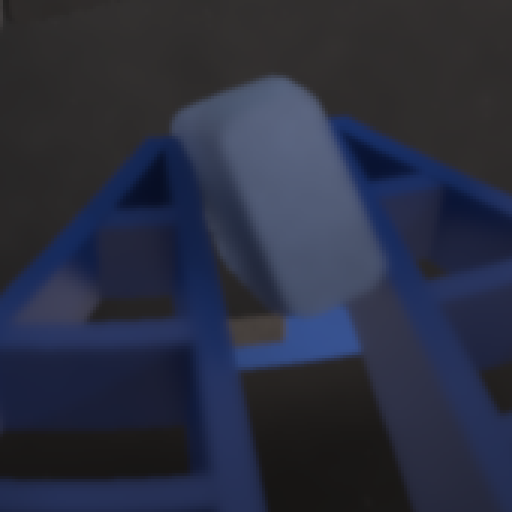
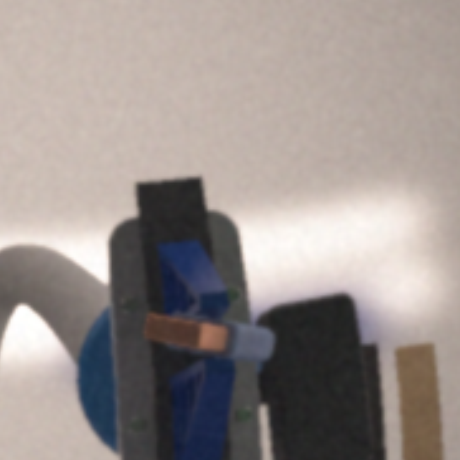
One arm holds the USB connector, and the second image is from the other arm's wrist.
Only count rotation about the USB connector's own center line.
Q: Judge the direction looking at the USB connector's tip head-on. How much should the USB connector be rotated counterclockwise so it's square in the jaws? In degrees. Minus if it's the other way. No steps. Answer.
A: 18.4
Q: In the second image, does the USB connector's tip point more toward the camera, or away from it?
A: toward
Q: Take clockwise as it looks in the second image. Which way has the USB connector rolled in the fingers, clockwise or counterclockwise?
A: clockwise
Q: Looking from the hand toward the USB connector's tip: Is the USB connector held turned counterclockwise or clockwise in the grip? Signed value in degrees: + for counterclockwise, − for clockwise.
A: 18.4
